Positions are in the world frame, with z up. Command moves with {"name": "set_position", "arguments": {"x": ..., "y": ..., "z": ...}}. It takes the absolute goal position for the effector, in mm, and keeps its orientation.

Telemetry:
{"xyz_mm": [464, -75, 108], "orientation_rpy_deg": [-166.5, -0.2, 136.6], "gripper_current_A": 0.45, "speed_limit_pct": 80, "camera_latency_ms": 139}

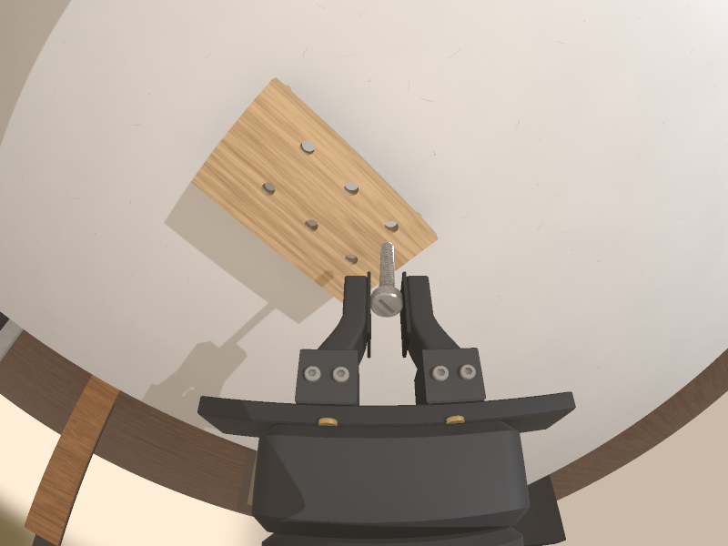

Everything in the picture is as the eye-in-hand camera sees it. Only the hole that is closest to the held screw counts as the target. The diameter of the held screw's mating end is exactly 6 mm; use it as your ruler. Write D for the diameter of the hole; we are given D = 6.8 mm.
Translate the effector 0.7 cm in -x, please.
{"name": "set_position", "arguments": {"x": 457, "y": -75, "z": 108}}

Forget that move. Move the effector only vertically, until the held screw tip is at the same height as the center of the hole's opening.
{"name": "set_position", "arguments": {"x": 464, "y": -75, "z": 89}}
